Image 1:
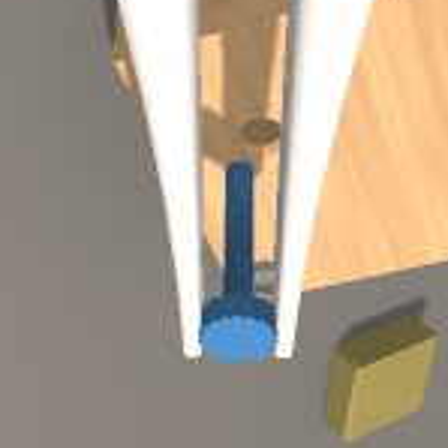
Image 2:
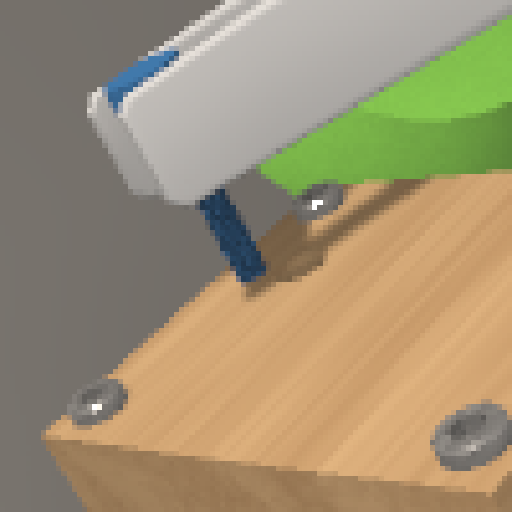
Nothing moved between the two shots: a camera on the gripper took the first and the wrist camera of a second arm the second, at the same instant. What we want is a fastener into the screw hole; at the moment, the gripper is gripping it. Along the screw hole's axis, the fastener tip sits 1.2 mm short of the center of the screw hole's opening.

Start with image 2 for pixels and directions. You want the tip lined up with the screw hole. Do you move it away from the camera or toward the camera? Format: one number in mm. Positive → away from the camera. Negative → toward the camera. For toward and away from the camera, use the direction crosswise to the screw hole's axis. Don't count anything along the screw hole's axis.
-1

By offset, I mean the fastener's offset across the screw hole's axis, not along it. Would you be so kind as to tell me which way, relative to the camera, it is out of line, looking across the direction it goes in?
Away from the camera

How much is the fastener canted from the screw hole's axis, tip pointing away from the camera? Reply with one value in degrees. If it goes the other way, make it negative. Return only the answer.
-2

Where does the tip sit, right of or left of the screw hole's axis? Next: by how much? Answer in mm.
6 mm left

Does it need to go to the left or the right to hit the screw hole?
right

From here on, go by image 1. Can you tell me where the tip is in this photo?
(239, 170)

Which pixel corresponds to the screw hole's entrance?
(262, 137)

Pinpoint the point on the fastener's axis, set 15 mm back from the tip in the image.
(239, 257)

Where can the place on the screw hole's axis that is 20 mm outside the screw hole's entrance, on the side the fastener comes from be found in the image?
(269, 255)

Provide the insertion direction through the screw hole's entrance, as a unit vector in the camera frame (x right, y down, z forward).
[0.00, -0.83, 0.56]

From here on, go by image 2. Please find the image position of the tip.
(254, 274)

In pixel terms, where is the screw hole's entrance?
(302, 265)

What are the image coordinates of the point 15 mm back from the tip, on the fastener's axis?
(193, 166)

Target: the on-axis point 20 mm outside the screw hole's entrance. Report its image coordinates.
(225, 118)

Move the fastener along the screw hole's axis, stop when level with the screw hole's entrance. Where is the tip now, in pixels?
(258, 283)

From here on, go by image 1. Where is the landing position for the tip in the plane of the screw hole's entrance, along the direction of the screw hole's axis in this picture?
(239, 163)
